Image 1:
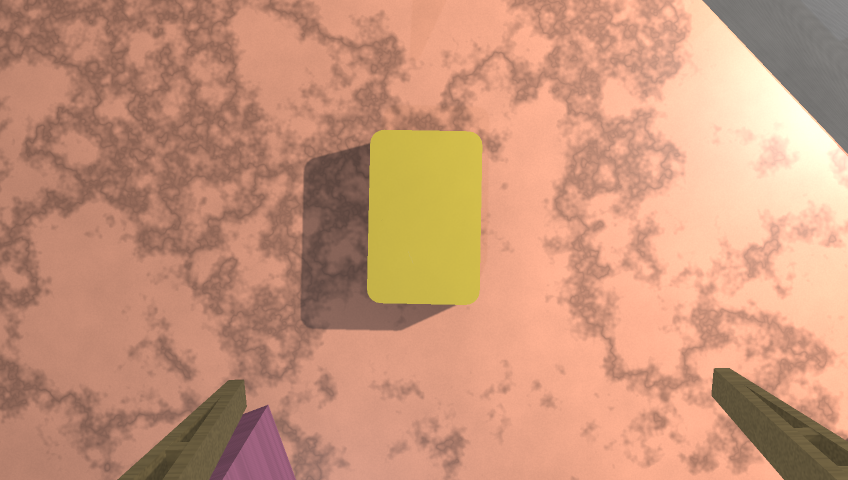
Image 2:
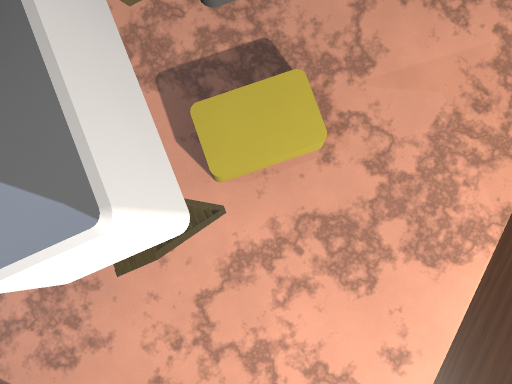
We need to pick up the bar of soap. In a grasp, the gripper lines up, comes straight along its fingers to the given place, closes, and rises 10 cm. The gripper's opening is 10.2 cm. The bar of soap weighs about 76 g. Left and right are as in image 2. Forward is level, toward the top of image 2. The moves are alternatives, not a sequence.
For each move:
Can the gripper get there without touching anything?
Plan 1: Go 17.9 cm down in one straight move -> No.
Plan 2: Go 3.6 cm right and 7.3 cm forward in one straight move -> Yes.
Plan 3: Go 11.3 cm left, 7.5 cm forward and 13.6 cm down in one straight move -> Yes.
